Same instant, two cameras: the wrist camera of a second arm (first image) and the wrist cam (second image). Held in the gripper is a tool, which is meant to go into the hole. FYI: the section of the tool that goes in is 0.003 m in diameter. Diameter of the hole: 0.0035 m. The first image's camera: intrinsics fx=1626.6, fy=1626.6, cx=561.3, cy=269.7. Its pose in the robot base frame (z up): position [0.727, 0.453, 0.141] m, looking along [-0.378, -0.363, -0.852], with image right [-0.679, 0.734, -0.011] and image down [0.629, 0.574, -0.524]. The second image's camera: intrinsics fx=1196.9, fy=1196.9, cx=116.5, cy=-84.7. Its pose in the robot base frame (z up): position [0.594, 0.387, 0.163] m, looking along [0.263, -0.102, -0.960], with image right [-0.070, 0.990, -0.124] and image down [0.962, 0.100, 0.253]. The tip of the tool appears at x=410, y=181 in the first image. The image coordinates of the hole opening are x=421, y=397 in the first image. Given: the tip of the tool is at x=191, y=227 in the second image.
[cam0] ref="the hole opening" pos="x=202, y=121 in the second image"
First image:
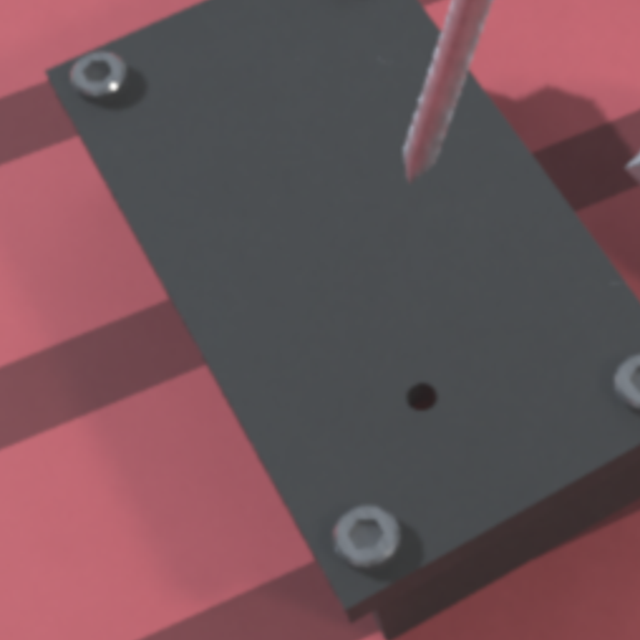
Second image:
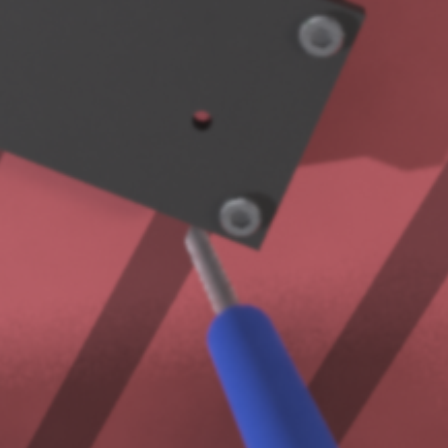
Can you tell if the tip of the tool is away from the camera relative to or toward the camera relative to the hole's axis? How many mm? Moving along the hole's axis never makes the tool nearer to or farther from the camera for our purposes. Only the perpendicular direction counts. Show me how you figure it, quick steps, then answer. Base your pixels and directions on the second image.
The second image: tip at x=191, y=227, hole at x=202, y=121
The first image: tip at x=410, y=181, hole at x=421, y=397
Let g be the gap along the axis, d the offset away from the second image's camera, and s the offset to the right in the second image
s ≈ 0.5 mm
In the second image it looks 14.1 mm out along the axis: 0.42 g + 0.91 d = 14.1
In the first image it looks 19.4 mm out along the axis: 0.46 g - 0.49 d - 0.74 s = 19.4
Solving: g = 39.9 mm, d = -2.9 mm
Answer: toward, 2.9 mm

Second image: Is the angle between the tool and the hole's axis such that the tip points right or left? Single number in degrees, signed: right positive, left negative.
-12

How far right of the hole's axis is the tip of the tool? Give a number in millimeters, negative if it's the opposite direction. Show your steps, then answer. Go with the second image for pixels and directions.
Tip at x=191, y=227, hole at x=202, y=121
Gap along the axis ≈ 39.7 mm
Pushed straight in, it lands at x=206, y=106
Its miss has a component of 2.9 px right
Scale that way ≈ 6.05 px/mm
Offset = 2.9 / 6.05 = 0.5 mm
Answer: 0.5

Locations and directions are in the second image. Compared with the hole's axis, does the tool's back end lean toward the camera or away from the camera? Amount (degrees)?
toward, 10°

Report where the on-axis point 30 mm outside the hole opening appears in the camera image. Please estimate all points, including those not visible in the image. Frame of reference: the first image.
x=395, y=253

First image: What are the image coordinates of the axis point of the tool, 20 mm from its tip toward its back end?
x=455, y=51

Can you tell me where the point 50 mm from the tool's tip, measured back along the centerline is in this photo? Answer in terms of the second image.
x=281, y=426

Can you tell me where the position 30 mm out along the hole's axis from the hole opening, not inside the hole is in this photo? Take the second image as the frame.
x=190, y=209

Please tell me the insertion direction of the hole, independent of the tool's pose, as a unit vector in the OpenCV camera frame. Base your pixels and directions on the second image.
[0.12, -0.25, 0.96]

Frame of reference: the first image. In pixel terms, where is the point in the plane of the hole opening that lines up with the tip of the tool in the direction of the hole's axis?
x=442, y=384

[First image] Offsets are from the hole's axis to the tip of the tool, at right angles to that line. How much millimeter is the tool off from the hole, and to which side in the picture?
2.5 mm to the right

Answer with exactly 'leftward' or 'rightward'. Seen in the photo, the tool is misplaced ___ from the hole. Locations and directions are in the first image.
rightward
